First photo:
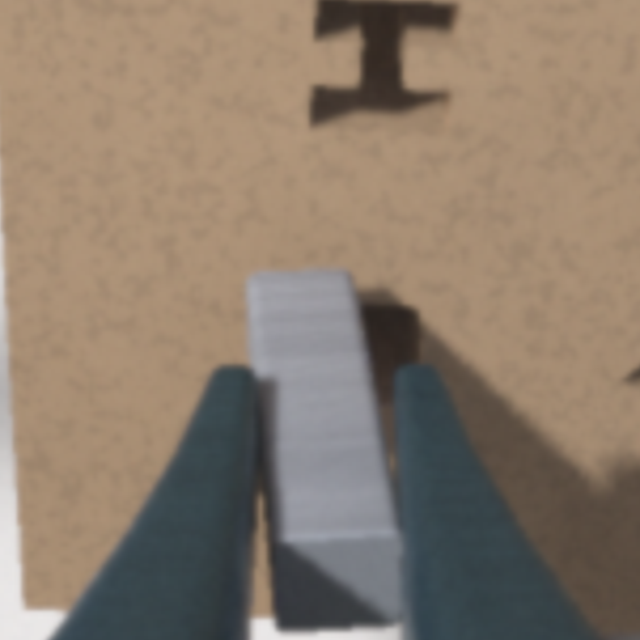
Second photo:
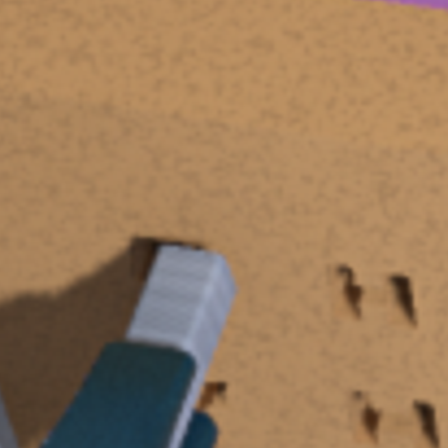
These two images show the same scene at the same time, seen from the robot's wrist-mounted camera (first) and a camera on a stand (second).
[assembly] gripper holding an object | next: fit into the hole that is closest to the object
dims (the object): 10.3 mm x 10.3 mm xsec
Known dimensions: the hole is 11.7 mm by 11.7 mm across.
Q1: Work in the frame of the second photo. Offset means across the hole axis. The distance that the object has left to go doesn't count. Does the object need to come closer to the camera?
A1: No.
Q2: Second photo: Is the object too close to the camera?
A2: Yes.
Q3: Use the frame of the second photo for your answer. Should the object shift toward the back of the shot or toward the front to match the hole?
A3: Toward the back
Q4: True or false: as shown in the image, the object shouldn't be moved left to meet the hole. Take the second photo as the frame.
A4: False
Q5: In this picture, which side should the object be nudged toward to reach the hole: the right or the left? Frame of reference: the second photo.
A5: It should be nudged toward the left.
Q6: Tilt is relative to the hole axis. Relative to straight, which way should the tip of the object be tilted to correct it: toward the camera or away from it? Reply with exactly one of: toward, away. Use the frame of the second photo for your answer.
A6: away
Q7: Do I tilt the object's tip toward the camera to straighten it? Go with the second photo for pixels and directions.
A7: No.
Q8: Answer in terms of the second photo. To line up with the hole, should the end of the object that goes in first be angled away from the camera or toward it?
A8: away
